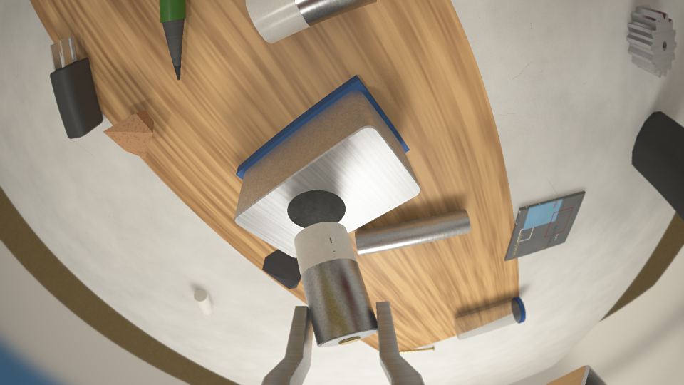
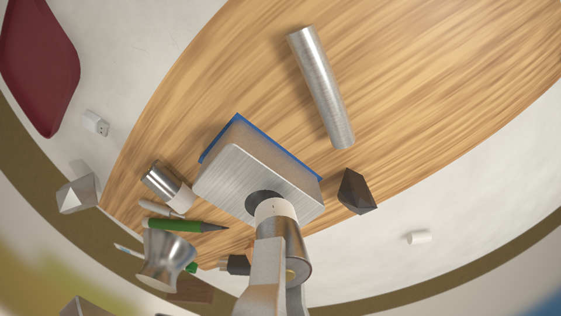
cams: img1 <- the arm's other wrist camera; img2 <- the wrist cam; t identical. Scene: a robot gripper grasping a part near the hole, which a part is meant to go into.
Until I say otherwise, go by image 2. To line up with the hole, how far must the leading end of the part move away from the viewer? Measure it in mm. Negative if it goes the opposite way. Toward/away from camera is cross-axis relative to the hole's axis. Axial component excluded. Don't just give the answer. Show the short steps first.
Image 2: tip at (274, 214), hole at (265, 205)
Image 1: tip at (320, 236), hole at (316, 211)
Let g be the gap along the axis, d the offset away from image 2's camera, and s the offset to the right in image 2
s ≈ 6.2 mm
In image 2 it looks 5.6 mm out along the axis: 0.7 g + 0.71 d - 0.02 s = 5.6
In image 1 it looks 1.2 mm across the axis (right is positive): -0.98 d - 0.19 s = 1.2
Solving: g = 10.6 mm, d = -2.4 mm
=> 2.4

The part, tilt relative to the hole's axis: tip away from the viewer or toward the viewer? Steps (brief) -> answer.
Tip at (274, 214)
50 mm back along its center line: (285, 274)
If it were straight, that would be at (277, 284)
The difference has a component of 8.1 px toward the viewer
At about 0.89 px/mm, that's 8.1 / 0.89 = 9.1 mm
Its rear end leans asin(9.1 / 50) = 10° that way, so its tip points away from the viewer
=> Away

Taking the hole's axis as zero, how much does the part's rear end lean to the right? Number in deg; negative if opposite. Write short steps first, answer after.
Tip at (274, 214)
50 mm back along its center line: (285, 274)
If it were straight, that would be at (277, 284)
The difference has a component of 7.8 px to the right
At about 2.07 px/mm, that's 7.8 / 2.07 = 3.8 mm
Its rear end leans asin(3.8 / 50) = 4° that way, so its tip points to the left
=> 4

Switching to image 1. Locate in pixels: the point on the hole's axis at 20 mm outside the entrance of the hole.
(318, 245)

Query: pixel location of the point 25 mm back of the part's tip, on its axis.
(333, 284)

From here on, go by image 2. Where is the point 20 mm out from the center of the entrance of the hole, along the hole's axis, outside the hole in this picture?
(265, 227)

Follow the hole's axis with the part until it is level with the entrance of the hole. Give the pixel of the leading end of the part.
(274, 202)

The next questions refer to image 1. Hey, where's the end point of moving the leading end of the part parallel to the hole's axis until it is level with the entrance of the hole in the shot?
(319, 220)

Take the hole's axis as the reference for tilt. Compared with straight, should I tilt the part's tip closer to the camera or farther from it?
Farther from the camera.

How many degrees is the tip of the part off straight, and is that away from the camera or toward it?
6°, toward the camera
